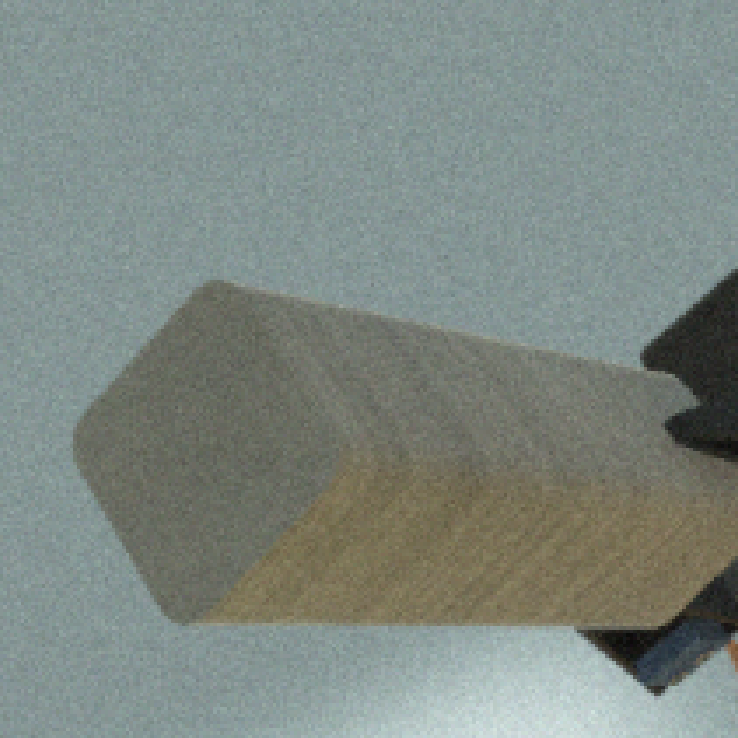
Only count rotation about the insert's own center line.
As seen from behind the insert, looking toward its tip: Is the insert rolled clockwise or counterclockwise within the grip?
clockwise
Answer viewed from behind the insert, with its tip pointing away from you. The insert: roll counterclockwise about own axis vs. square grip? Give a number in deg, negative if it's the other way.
-4
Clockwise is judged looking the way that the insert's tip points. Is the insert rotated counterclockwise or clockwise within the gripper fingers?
clockwise
